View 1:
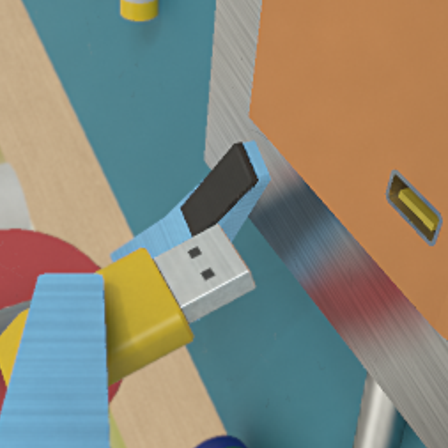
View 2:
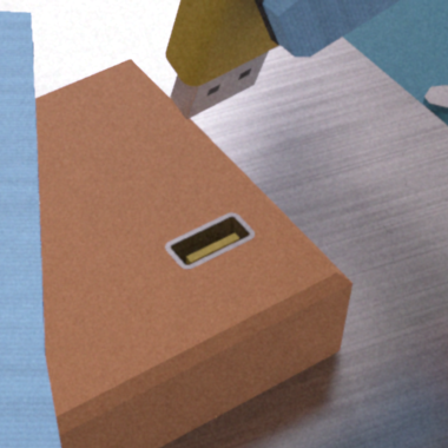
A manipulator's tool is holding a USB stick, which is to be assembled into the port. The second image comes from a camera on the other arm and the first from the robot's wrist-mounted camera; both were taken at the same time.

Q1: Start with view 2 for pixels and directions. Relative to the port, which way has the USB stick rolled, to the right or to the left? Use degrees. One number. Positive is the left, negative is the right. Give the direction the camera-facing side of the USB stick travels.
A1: -2

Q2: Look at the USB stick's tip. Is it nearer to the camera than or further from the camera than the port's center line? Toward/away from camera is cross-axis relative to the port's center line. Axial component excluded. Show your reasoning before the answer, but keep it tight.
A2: View 2: tip at [212, 90], port at [210, 240]
View 1: tip at [237, 254], port at [413, 207]
Let g be the gap along the axis, d the offset away from view 2's camera, and s the offset to the right in view 2
s ≈ -0.7 mm
In view 2 it looks 21.3 mm out along the axis: 0.68 g + 0.74 d = 21.3
In view 1 it looks 27.0 mm out along the axis: 0.83 g - 0.56 d - 0.07 s = 27.0
Solving: g = 32.0 mm, d = -0.7 mm
=> Nearer

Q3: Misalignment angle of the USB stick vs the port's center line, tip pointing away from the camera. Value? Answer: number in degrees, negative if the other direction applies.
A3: 18

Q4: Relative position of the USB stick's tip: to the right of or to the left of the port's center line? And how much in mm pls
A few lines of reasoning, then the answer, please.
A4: Tip at [212, 90], port at [210, 240]
Gap along the axis ≈ 32.2 mm
Pushed straight in, it lands at [205, 243]
Its miss has a component of 4.4 px to the left
Scale that way ≈ 6.15 px/mm
Offset = 4.4 / 6.15 = 0.7 mm
=> 0.7 mm left

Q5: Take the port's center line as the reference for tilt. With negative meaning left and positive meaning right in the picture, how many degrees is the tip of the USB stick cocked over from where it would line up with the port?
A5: -10°

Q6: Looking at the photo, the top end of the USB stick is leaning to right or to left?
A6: right
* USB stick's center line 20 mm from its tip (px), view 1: [124, 315]
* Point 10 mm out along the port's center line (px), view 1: [361, 222]
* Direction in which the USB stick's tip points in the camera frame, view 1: [0.88, -0.47, -0.03]
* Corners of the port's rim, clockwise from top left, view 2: [168, 246], [233, 215], [251, 234], [186, 266]
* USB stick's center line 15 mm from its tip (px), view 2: [234, 31]
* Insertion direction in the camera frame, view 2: [0.04, 0.63, 0.78]
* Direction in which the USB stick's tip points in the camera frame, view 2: [-0.11, 0.34, 0.93]
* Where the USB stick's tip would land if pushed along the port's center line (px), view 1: [409, 204]
